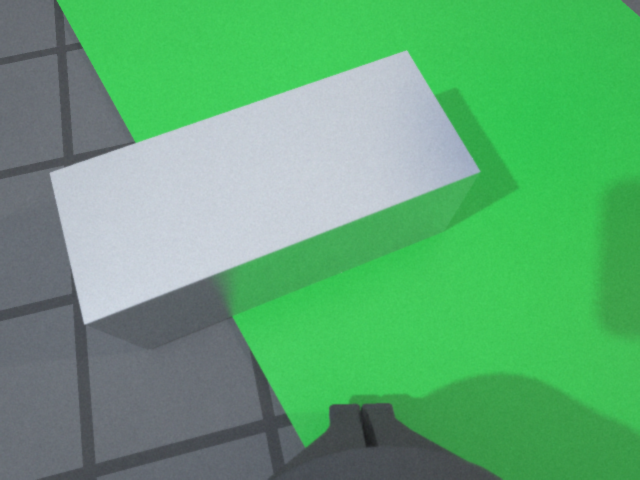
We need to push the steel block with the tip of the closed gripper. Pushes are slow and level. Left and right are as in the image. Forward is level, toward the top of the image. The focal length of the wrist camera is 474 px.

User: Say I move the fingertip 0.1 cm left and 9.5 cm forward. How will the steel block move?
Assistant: It slides, and turns counterclockwise by about 25° (seen from above).

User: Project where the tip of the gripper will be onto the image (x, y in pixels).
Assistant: (350, 155)

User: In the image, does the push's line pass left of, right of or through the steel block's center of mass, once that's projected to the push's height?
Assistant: Right of it
